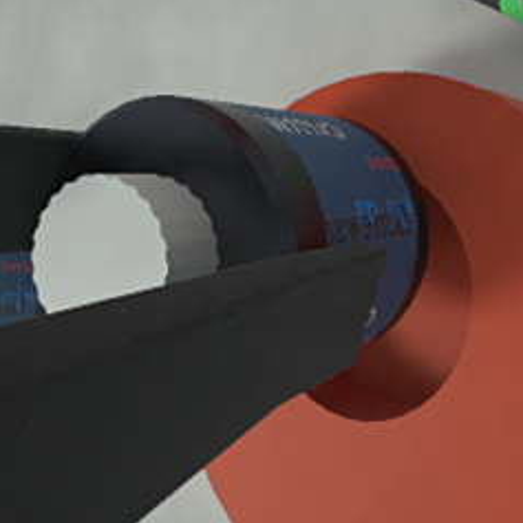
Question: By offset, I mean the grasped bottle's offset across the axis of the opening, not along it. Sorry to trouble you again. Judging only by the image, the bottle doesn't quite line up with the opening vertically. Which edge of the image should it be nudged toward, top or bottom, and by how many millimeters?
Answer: Bottom, 14.4 mm

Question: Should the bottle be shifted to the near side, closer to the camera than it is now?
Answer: Yes

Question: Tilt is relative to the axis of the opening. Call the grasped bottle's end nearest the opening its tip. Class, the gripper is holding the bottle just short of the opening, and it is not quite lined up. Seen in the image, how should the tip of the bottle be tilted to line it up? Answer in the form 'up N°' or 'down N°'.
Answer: down 3°

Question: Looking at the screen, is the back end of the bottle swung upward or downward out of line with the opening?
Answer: downward

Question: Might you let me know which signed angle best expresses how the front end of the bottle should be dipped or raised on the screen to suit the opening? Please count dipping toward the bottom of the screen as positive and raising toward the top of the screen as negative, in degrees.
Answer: +3°

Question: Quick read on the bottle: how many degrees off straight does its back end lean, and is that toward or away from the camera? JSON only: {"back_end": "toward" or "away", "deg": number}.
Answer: {"back_end": "toward", "deg": 7}
